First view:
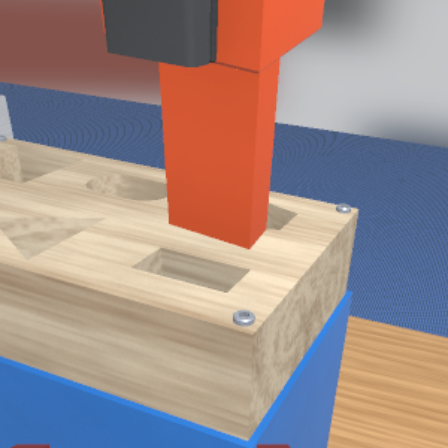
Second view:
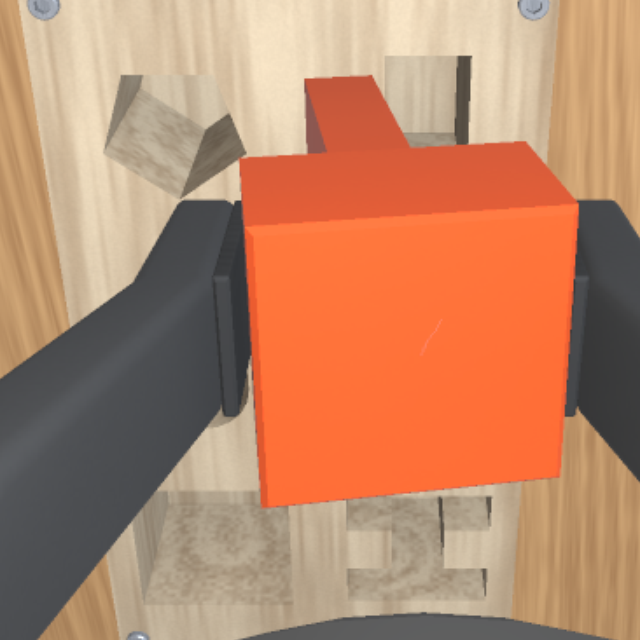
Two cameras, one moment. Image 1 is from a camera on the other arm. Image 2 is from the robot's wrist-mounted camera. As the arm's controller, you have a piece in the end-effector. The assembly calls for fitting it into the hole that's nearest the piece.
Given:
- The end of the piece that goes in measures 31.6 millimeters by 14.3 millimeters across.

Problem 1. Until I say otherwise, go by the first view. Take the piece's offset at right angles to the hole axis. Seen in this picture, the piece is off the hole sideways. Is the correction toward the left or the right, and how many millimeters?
Toward the left, 9.2 mm
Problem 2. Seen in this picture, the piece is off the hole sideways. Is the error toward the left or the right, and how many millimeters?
Toward the right, 9.2 mm
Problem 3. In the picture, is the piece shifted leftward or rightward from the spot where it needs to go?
It's shifted rightward.
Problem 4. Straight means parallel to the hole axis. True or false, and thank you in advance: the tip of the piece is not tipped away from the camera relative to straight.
False
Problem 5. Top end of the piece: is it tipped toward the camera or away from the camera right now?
toward
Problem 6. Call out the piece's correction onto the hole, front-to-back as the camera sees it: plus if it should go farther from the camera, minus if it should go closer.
-16.7 mm
